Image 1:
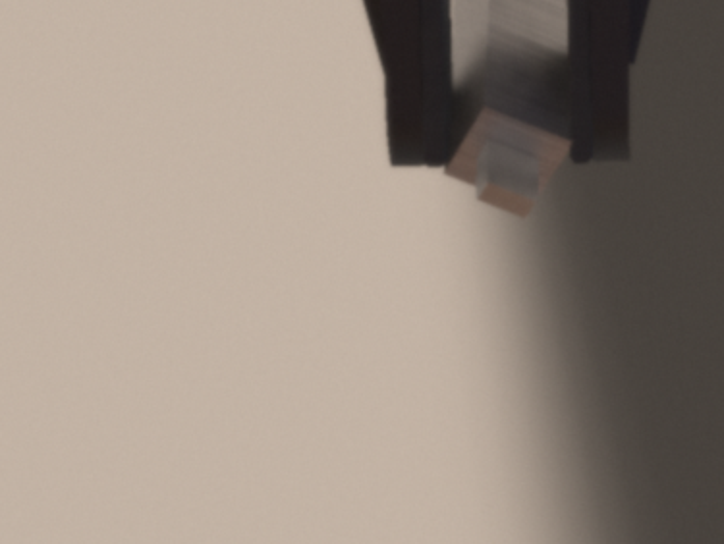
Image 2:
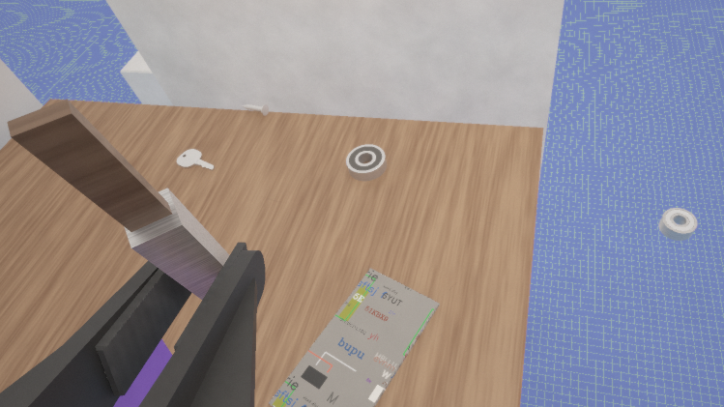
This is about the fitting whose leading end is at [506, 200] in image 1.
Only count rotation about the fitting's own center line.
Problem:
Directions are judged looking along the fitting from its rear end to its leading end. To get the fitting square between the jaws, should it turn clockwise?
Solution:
yes
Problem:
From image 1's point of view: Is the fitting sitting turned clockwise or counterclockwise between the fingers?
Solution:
clockwise
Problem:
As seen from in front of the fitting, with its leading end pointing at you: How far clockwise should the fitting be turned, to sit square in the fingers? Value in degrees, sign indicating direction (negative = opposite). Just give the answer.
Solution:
-29.1
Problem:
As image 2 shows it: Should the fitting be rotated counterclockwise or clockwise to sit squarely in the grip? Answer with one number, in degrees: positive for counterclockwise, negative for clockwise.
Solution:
-29.1
